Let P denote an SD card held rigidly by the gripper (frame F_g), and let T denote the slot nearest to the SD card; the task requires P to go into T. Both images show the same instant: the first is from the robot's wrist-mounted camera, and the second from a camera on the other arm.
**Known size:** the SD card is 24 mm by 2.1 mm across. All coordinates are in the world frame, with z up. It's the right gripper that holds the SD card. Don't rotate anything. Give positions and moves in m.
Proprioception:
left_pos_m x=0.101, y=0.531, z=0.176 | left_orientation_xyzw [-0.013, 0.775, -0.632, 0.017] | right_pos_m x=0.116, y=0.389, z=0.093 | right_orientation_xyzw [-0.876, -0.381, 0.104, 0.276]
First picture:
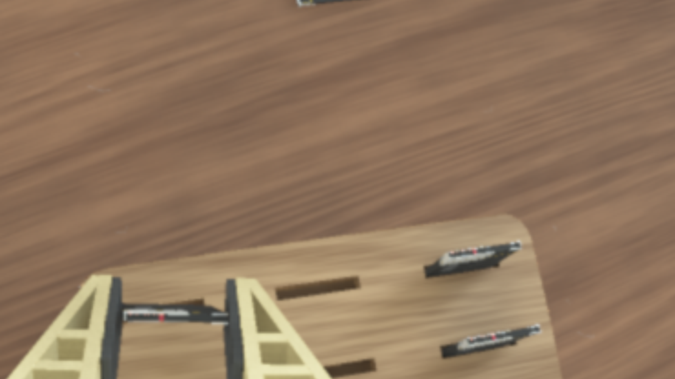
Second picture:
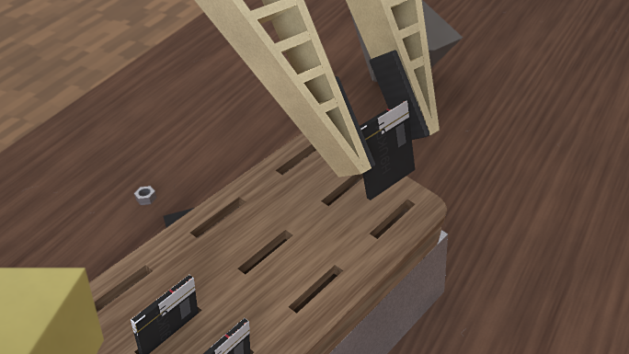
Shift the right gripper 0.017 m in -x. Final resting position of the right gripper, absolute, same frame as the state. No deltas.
x=0.099, y=0.389, z=0.093
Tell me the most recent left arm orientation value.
[-0.013, 0.775, -0.632, 0.017]
